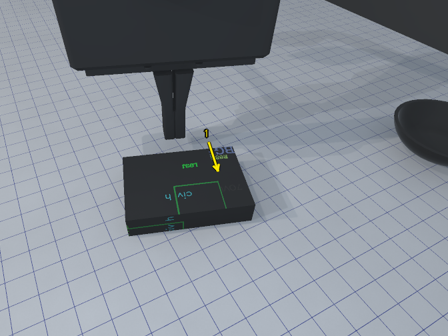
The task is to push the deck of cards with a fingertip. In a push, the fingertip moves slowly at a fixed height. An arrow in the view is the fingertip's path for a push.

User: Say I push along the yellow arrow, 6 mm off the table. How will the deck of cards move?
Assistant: It slides, and turns clockwise by about 20° (seen from above).
